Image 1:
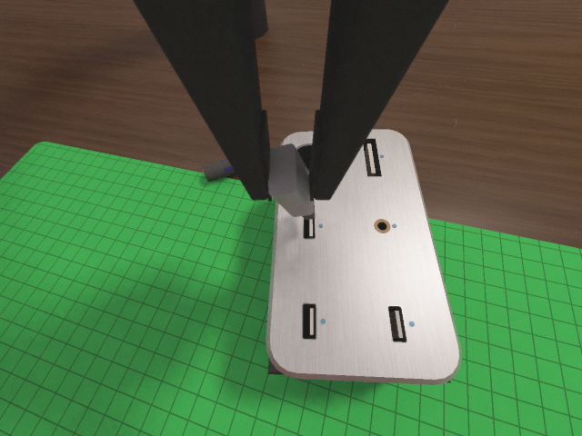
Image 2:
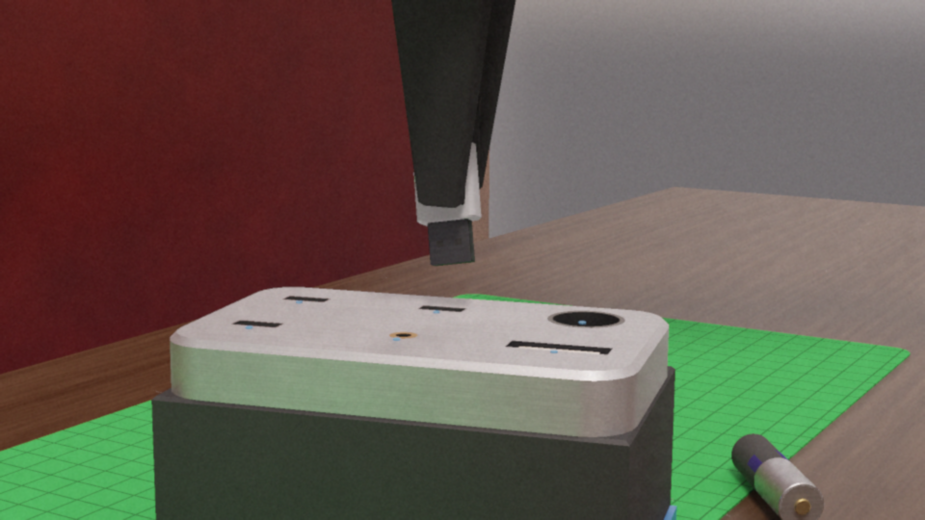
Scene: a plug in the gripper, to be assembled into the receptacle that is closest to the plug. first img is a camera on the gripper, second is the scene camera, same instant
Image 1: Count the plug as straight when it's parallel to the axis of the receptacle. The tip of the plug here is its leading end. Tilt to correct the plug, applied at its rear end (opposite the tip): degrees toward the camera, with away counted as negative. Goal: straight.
-9°
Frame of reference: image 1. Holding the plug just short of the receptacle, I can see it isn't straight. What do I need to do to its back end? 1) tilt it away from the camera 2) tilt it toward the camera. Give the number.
1
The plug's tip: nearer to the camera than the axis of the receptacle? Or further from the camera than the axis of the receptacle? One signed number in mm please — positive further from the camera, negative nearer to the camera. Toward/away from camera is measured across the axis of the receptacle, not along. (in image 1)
+3.1
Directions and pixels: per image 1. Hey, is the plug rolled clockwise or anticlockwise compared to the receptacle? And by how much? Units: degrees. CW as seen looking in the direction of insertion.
2° anticlockwise
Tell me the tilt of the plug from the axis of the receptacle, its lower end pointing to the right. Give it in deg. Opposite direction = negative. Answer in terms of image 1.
+14
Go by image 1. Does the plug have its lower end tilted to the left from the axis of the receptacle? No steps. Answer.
No
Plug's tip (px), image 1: (309,206)
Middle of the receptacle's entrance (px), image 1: (309,226)
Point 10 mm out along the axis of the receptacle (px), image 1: (309,216)
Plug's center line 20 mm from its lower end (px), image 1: (295,187)
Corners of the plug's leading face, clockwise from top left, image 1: (303,194), (313,192), (315,218), (305,220)
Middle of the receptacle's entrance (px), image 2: (442,308)
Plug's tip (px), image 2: (452,263)
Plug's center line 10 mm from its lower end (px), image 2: (450,228)
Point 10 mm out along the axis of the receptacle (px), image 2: (442,274)
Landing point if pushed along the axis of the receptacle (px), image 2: (452,309)
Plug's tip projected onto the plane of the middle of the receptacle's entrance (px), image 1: (309,220)
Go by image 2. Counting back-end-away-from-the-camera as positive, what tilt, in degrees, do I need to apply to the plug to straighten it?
-17 degrees
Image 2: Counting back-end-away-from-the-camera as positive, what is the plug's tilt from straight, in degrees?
17 degrees
